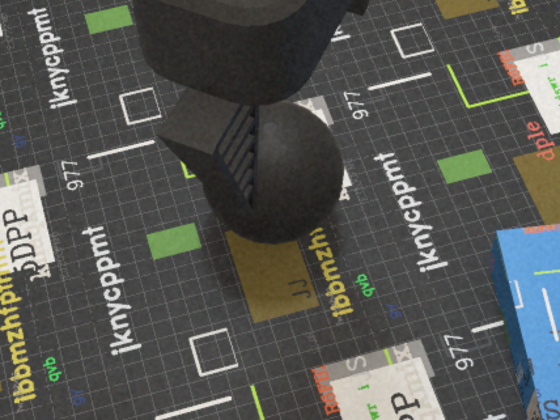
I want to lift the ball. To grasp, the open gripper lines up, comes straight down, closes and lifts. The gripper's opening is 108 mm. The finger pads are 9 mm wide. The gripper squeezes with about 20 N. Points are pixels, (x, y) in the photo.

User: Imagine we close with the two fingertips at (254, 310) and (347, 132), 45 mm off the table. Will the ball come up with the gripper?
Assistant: No
